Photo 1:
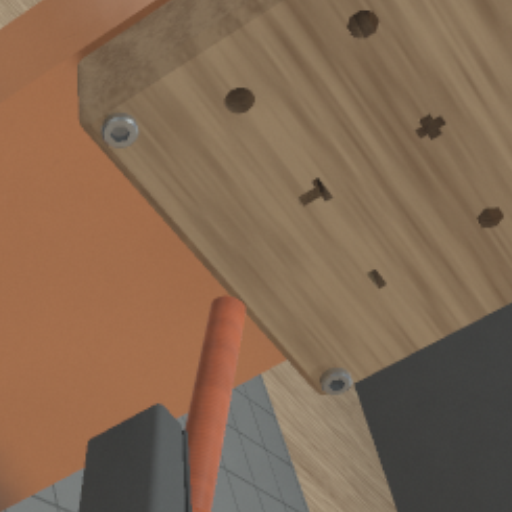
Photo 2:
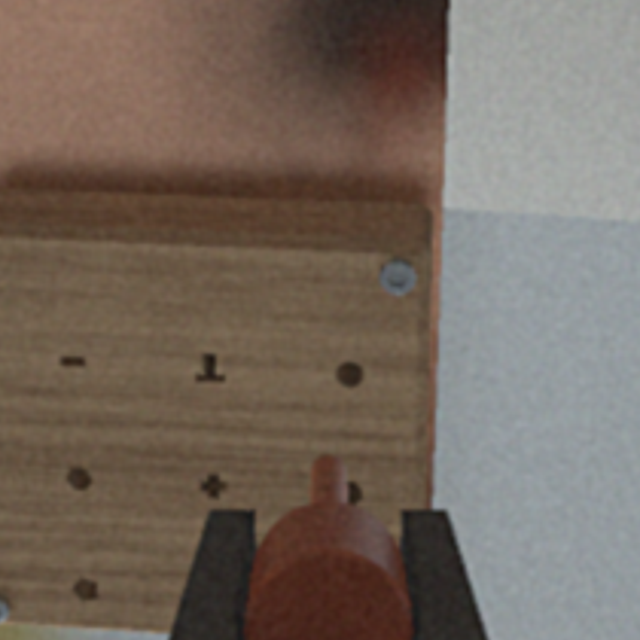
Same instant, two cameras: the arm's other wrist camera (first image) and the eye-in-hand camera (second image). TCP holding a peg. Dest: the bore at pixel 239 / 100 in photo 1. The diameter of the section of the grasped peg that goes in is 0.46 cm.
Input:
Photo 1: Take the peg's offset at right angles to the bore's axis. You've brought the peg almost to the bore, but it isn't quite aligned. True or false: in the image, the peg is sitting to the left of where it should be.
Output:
True
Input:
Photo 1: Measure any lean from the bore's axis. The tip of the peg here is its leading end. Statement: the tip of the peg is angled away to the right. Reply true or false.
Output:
true
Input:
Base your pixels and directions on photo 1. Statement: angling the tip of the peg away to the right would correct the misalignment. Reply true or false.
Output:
false
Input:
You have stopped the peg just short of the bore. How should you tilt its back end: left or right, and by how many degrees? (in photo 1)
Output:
Right, 15°
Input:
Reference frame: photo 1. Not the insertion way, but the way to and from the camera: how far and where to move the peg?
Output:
2.9 mm closer to the camera
